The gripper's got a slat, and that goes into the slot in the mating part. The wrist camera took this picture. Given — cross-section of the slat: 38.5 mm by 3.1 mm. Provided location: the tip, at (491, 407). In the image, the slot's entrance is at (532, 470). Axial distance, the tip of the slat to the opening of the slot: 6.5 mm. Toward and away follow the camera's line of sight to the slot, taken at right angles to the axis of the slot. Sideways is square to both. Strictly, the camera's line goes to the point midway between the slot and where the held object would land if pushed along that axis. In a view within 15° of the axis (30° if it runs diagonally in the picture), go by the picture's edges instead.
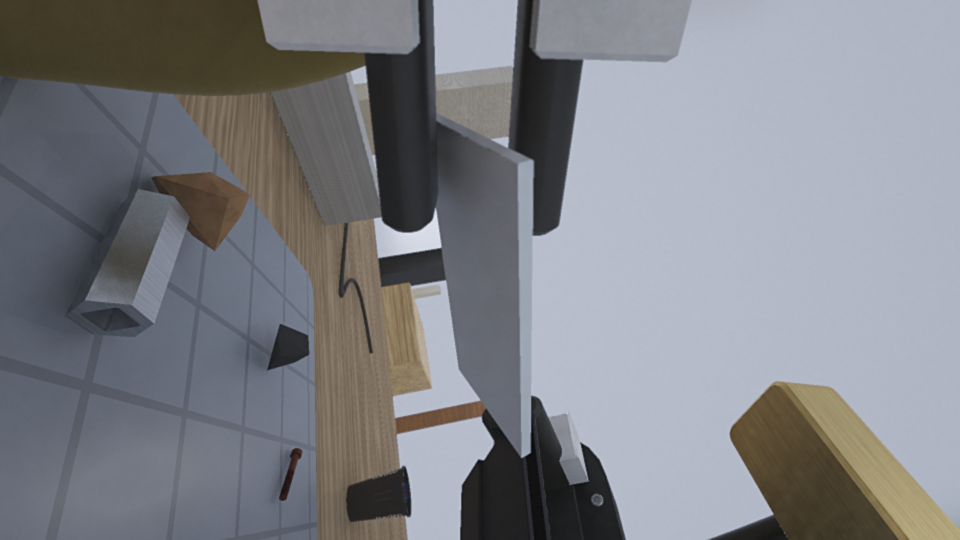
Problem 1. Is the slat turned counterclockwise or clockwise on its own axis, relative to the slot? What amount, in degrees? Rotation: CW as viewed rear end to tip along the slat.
30° counterclockwise

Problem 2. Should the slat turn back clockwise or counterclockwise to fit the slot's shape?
clockwise

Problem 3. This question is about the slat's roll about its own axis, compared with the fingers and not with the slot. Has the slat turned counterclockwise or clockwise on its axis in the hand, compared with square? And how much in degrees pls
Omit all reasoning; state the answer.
30° counterclockwise

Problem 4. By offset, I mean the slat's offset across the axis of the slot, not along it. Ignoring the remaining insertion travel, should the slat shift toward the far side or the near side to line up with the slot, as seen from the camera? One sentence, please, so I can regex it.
It should shift toward the near side.

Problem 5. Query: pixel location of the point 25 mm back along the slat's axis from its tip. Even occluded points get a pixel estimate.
(486, 352)

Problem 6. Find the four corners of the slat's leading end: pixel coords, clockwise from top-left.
(458, 369), (466, 366), (530, 453), (521, 458)

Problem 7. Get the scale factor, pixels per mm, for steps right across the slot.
3.5

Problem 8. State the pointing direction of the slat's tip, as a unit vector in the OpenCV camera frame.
[0.07, 0.81, 0.58]

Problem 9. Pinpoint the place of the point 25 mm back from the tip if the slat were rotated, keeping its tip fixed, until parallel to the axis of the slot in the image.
(521, 355)

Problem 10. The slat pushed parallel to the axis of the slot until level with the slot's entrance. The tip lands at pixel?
(484, 418)

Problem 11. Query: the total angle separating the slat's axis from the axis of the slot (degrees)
23
